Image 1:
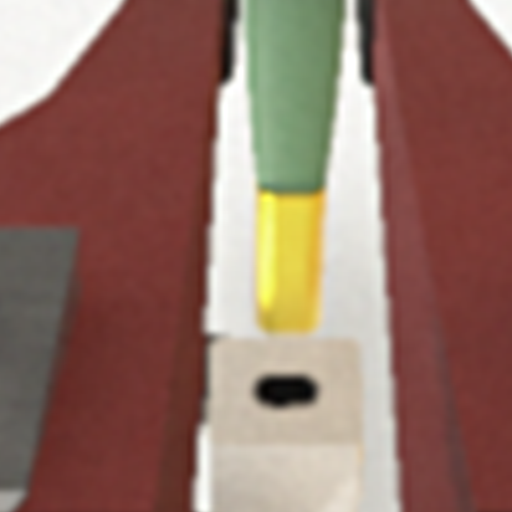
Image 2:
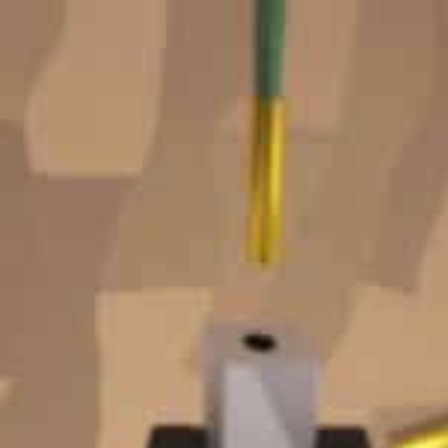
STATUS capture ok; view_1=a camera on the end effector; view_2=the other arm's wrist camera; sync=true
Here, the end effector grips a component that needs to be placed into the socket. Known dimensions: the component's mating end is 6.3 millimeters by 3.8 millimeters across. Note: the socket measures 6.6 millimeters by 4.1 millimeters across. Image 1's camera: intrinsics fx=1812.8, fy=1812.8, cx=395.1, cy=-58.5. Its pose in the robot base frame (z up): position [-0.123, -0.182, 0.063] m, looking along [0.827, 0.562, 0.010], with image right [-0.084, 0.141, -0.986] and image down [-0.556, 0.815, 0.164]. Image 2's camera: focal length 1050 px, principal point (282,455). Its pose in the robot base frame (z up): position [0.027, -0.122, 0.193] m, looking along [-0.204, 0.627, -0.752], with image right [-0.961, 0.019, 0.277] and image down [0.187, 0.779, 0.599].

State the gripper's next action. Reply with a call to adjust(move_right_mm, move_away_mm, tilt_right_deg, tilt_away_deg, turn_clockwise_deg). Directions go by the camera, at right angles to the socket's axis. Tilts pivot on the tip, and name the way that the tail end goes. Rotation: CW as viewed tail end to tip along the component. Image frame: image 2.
adjust(0.0, 0.0, 0, 0, 0)
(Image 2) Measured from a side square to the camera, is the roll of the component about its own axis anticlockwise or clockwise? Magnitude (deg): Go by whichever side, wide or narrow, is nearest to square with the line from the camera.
13 degrees anticlockwise
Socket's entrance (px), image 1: (286,390)
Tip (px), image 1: (287,320)
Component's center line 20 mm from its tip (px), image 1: (291,174)
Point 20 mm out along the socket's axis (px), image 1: (289,256)
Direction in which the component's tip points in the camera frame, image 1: [-0.05, 0.76, 0.64]
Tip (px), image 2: (262,258)
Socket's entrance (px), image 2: (259,342)
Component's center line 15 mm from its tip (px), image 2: (265,133)
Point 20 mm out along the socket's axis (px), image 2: (264,184)
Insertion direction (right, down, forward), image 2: [-0.04, 0.89, 0.45]
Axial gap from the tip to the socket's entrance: 10.9 mm
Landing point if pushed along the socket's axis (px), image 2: (259,342)
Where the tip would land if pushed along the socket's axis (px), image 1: (286,390)
